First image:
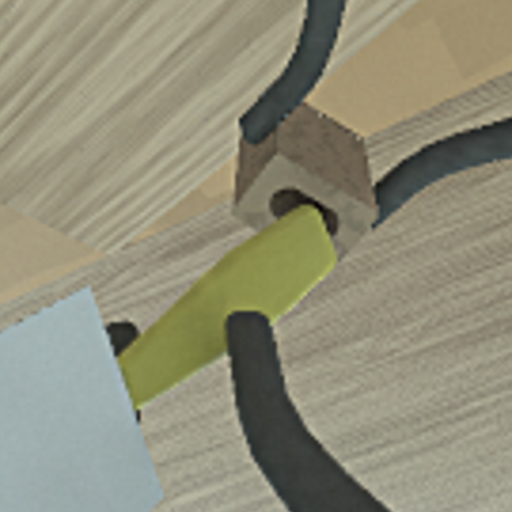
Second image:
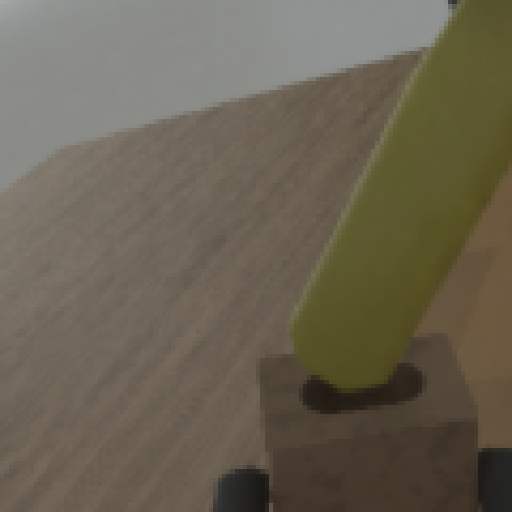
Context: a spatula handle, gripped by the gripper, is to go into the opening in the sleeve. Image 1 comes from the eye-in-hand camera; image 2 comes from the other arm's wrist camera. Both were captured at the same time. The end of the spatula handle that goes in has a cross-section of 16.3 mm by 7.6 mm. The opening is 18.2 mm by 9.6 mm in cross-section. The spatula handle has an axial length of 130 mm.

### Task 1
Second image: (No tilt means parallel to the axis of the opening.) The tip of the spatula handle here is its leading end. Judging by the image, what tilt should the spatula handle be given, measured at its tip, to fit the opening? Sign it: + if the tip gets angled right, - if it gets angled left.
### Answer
27°

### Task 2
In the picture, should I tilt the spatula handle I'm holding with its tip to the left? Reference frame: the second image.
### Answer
No

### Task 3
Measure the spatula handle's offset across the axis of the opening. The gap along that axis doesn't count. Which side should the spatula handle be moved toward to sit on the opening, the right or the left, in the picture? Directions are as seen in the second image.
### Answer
right

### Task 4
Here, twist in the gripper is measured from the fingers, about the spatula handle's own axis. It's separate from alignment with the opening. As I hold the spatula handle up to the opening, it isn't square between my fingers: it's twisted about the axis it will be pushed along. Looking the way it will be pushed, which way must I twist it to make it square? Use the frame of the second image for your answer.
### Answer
Clockwise

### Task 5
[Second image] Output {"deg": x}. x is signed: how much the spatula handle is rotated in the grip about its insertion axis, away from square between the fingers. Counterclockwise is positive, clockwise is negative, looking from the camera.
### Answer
{"deg": 19}

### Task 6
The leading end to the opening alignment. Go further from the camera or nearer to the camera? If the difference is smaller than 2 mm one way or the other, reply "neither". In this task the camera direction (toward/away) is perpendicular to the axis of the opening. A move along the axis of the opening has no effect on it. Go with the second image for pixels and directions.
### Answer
neither

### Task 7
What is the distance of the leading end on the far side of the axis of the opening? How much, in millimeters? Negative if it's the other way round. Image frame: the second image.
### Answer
0.6

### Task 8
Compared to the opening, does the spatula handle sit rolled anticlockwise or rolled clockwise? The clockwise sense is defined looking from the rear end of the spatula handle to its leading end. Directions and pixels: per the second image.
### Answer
Clockwise

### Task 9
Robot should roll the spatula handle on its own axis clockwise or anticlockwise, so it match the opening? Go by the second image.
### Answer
anticlockwise
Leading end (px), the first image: (319, 234)
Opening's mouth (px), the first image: (304, 214)
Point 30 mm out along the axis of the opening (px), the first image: (307, 294)
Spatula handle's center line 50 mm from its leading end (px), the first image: (234, 300)
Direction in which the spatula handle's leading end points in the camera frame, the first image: [0.45, -0.05, 0.89]
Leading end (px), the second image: (327, 370)
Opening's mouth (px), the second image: (363, 386)
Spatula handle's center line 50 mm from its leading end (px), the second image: (490, 65)
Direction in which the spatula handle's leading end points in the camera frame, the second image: [-0.43, 0.82, 0.37]
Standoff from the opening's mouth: 2.9 mm
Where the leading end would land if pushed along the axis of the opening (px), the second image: (328, 387)
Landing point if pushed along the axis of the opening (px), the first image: (318, 227)
